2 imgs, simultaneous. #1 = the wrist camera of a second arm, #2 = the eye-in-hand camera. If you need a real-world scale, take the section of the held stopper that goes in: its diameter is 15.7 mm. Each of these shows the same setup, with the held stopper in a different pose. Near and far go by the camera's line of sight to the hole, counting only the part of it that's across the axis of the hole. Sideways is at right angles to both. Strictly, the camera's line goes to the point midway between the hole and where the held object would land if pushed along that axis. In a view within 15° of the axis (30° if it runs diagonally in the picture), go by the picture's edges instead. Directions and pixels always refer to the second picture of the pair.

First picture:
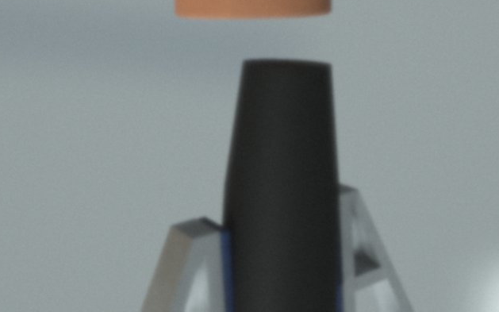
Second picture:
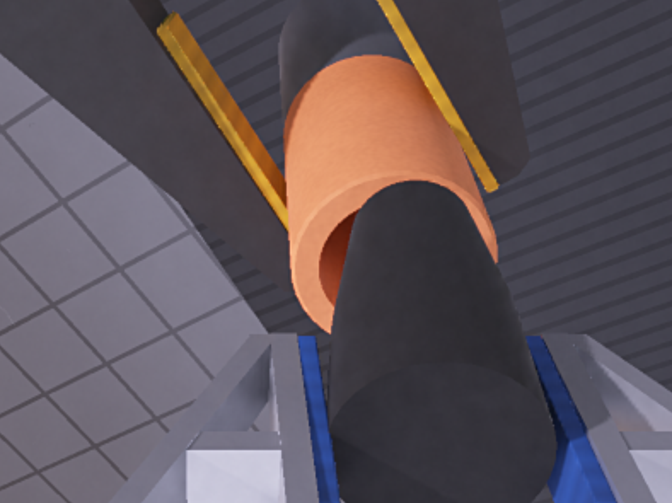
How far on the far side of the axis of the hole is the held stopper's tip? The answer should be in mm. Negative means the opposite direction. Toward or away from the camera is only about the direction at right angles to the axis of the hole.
-7
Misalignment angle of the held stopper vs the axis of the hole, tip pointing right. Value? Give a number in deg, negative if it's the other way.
3.5
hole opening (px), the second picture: (393,266)

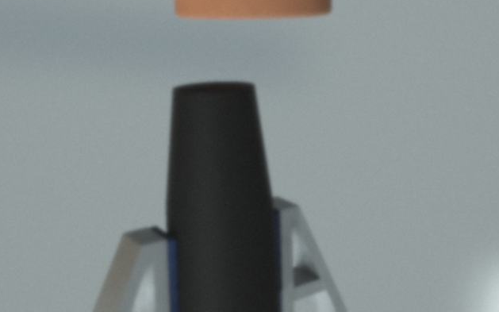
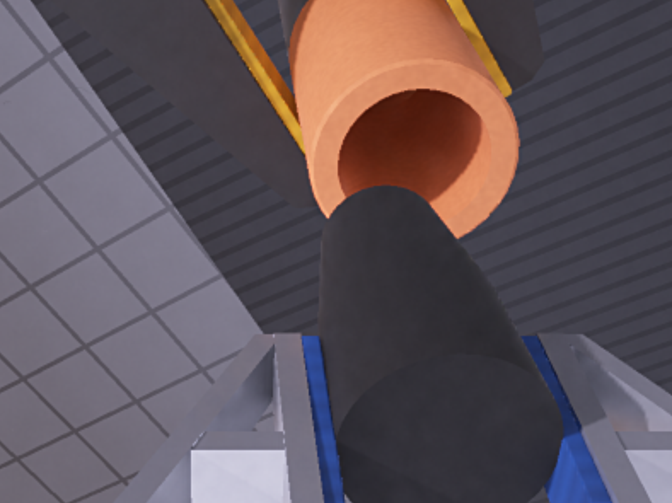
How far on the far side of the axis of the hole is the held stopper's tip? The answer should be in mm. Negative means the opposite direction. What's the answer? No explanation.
2
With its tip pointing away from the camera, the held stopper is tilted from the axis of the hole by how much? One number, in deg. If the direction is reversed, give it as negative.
1.4
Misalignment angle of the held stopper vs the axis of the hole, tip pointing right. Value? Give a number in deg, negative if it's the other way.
-1.2
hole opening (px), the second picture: (414,162)

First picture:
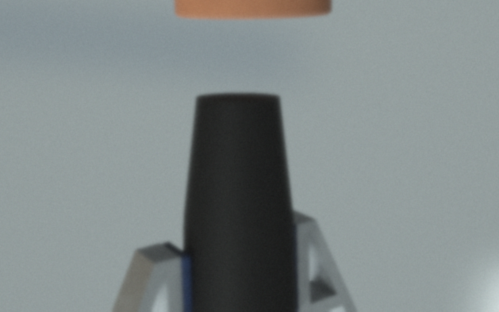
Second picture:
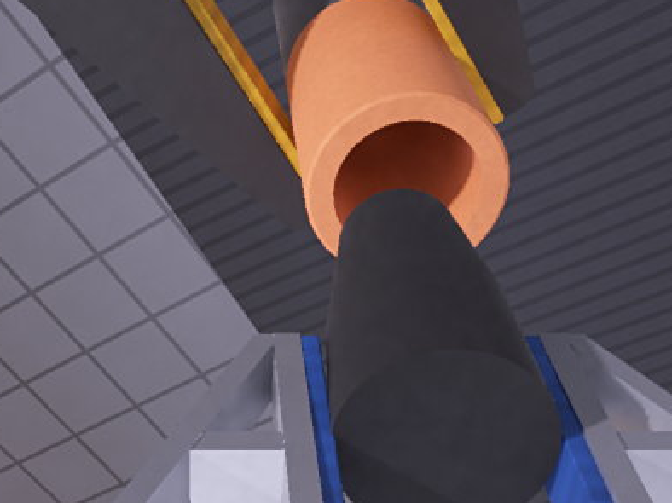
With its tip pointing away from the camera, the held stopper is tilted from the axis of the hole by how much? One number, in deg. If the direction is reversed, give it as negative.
3.7
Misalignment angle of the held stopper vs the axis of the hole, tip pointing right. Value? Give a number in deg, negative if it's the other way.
1.7
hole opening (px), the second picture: (407,190)

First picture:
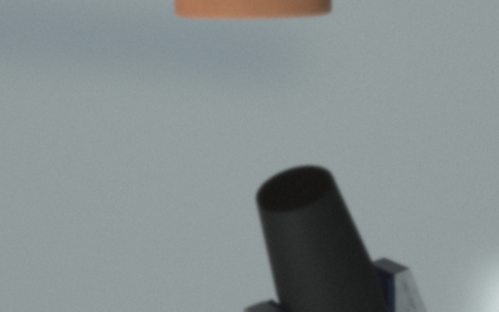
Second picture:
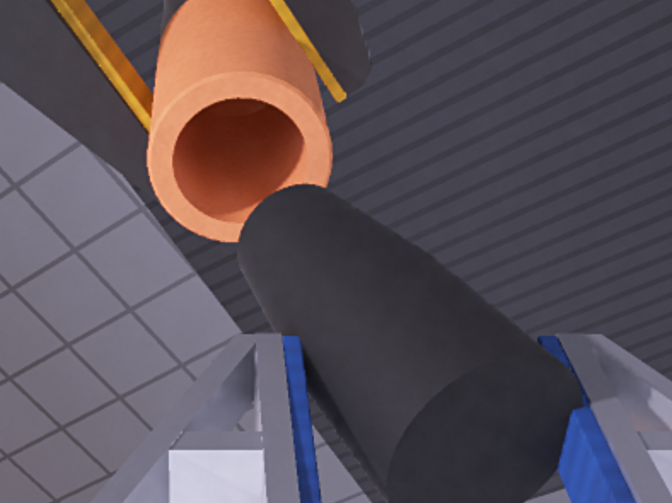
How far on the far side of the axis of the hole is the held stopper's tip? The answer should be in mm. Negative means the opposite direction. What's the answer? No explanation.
-3
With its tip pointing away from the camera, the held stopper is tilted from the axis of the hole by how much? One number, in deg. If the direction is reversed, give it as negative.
-3.4
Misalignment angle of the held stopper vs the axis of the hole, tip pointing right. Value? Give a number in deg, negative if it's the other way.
-20.9
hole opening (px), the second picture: (239,162)

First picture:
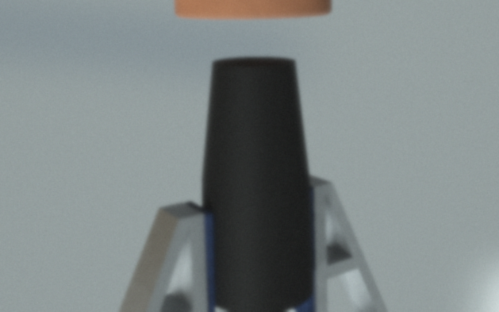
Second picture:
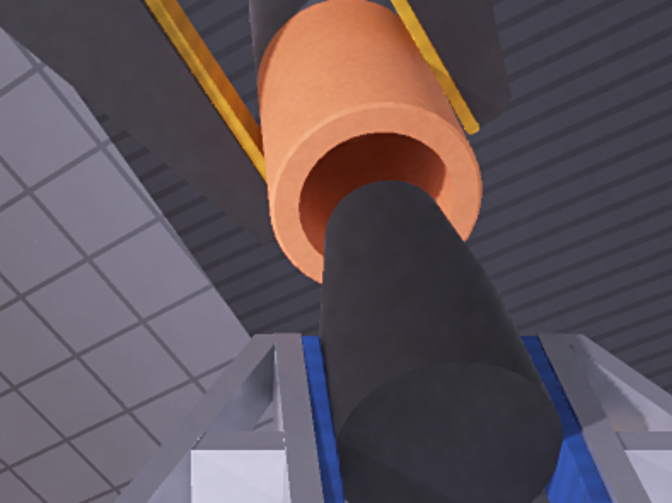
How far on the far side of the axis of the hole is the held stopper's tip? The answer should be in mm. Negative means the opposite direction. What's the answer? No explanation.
0
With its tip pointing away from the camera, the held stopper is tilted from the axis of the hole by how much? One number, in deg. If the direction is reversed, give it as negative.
0.0
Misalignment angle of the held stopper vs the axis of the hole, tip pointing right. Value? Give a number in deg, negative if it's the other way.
0.0
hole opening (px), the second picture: (376,204)
